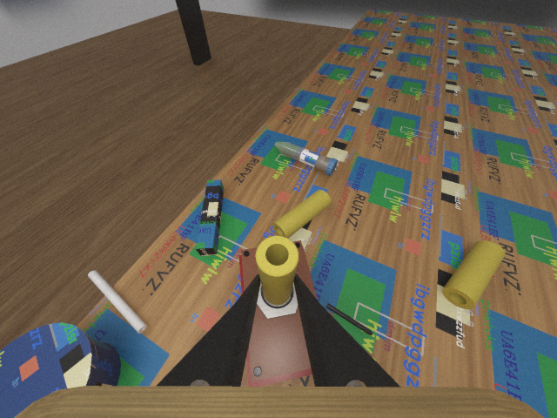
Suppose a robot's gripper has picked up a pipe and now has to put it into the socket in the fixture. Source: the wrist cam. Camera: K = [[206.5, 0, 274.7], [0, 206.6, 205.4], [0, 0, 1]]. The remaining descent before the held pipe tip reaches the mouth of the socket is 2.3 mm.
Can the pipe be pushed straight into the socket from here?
Yes. It's lined up and straight, so push it straight in.

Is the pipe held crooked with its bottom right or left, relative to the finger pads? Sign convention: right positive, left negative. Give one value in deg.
0
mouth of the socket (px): (277, 290)
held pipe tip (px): (277, 289)
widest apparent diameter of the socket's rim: 31 px
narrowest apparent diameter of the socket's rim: 29 px
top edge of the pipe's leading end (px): (277, 275)
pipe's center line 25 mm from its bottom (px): (277, 282)
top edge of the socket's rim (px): (277, 275)
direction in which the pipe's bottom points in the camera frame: [0.01, 0.59, 0.81]
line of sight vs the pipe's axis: 14 degrees
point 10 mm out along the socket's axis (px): (277, 287)
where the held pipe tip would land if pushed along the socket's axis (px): (277, 290)
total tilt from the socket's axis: 0 degrees
